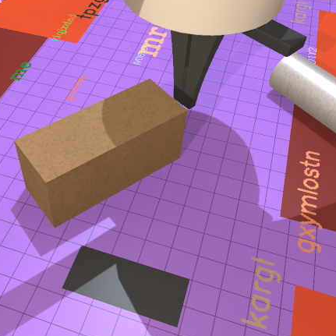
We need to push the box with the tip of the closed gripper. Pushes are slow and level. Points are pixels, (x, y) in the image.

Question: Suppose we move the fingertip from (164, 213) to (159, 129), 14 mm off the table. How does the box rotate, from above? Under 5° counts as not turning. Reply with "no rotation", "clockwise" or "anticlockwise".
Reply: anticlockwise
